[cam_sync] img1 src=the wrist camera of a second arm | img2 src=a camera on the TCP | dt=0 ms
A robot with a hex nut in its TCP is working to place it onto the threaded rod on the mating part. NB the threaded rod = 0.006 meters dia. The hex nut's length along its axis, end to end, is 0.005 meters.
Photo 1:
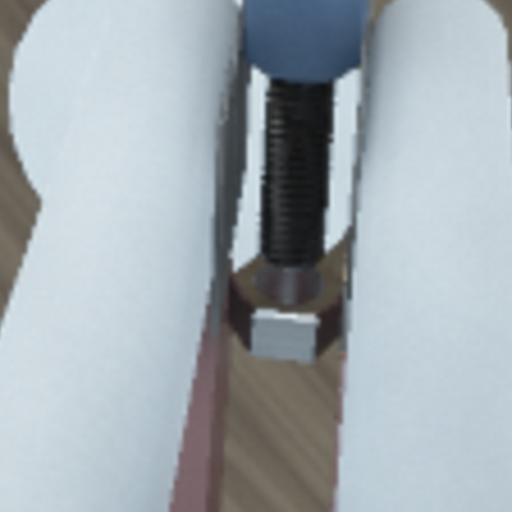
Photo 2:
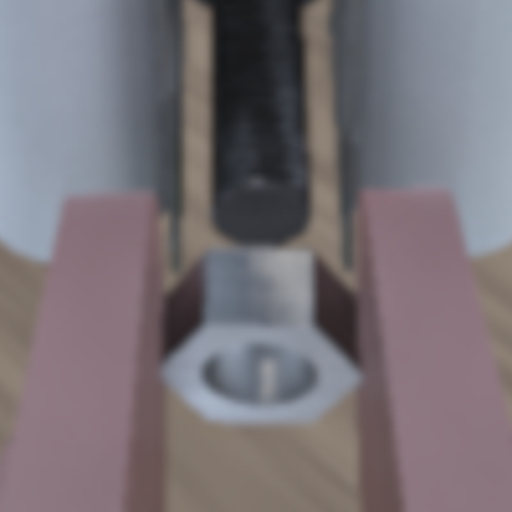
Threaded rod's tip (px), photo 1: [291, 253]
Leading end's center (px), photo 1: [289, 282]
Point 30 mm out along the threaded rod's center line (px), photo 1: [276, 503]
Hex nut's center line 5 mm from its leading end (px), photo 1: [285, 324]
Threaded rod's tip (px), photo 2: [261, 219]
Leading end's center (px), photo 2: [262, 295]
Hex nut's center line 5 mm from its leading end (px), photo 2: [259, 374]
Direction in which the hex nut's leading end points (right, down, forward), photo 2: [0.05, -0.74, 0.67]
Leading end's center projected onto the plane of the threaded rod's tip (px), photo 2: [261, 235]
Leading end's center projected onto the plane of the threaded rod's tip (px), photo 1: [292, 244]
